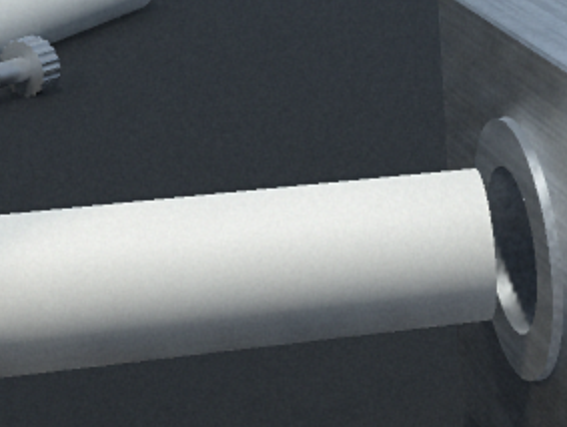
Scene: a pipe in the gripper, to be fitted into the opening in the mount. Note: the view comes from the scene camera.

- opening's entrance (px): (510, 250)
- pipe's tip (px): (482, 244)
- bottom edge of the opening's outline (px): (522, 334)
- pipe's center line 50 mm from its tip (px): (42, 291)
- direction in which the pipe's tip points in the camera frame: [0.96, -0.10, 0.25]
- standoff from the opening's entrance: 3.4 mm
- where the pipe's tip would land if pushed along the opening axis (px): (509, 240)
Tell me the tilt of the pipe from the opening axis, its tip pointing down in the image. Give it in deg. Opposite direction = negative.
2
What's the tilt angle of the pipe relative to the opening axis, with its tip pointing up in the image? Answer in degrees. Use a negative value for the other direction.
-2
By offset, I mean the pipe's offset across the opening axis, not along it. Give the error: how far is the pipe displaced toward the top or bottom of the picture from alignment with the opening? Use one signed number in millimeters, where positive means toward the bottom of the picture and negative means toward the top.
-1.2 mm
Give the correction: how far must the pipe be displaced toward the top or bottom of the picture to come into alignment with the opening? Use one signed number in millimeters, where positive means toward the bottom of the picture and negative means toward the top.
+1.2 mm
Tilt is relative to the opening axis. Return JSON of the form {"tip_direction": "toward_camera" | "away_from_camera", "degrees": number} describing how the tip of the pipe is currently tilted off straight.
{"tip_direction": "toward_camera", "degrees": 6}
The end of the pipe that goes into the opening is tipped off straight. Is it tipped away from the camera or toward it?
toward
